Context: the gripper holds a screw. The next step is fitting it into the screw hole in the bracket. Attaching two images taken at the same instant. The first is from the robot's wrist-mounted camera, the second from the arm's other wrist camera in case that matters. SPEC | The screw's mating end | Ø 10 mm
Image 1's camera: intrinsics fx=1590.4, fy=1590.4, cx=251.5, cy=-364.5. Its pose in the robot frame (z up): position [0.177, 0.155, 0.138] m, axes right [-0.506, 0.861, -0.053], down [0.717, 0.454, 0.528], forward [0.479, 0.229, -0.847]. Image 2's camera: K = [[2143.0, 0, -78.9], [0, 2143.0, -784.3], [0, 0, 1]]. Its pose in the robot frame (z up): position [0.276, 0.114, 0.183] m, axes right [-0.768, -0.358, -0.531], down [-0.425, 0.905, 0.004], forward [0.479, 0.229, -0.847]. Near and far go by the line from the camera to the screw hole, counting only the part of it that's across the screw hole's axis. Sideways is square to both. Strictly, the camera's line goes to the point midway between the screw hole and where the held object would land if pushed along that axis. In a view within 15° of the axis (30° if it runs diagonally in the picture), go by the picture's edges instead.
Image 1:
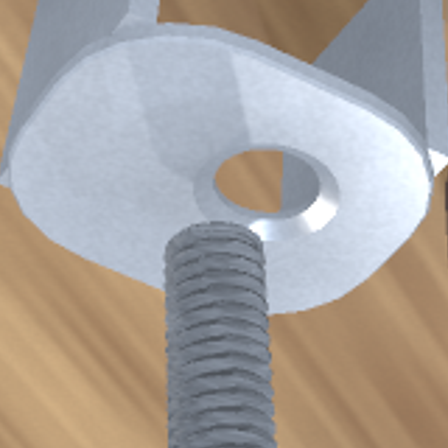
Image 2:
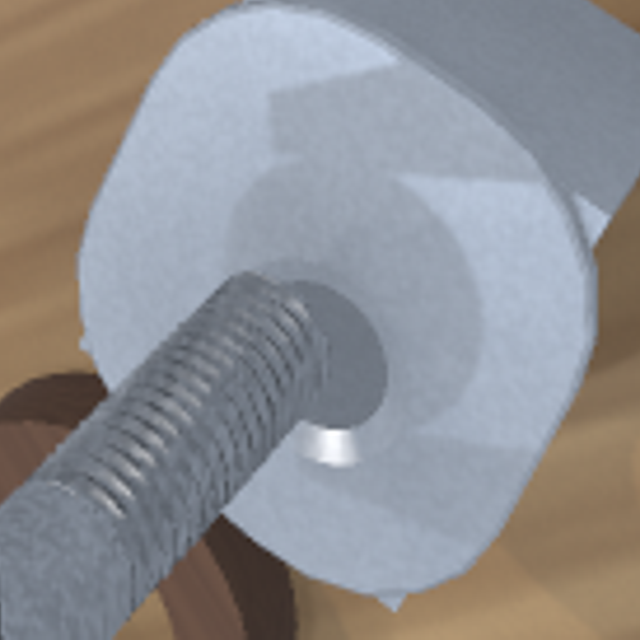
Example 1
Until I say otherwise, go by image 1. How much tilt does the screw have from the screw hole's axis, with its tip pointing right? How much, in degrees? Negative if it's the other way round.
-6.6
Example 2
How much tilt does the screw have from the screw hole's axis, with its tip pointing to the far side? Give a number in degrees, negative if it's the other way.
-6.7
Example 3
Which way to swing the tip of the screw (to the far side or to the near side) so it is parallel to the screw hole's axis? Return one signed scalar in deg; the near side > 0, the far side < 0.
-6.7
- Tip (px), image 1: (214, 246)
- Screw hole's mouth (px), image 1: (266, 193)
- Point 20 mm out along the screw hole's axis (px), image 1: (256, 376)
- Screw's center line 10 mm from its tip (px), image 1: (218, 346)
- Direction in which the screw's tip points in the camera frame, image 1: [-0.06, -0.63, 0.78]
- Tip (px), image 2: (273, 335)
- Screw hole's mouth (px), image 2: (313, 361)
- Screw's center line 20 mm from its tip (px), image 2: (123, 497)
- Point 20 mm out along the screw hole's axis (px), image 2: (201, 497)
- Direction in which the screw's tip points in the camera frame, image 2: [0.62, -0.12, 0.78]
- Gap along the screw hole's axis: 7 mm
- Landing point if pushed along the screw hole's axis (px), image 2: (308, 296)
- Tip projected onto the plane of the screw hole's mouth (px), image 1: (218, 191)
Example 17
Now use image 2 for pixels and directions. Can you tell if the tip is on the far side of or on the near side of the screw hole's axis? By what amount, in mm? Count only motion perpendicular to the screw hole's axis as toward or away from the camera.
4 mm to the near side
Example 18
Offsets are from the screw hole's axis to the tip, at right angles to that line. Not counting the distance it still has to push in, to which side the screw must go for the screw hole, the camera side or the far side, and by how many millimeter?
To the far side, 4 mm.
